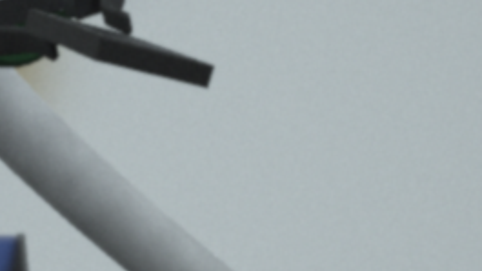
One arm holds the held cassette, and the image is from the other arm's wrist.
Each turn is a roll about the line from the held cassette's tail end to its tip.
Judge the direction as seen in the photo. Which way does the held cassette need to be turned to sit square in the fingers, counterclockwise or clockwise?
Counterclockwise
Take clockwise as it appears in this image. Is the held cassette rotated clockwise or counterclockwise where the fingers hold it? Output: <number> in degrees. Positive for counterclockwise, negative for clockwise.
-31.6
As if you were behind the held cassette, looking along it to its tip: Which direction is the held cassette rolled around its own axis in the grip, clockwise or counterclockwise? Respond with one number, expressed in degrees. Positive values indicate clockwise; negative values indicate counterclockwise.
-31.6
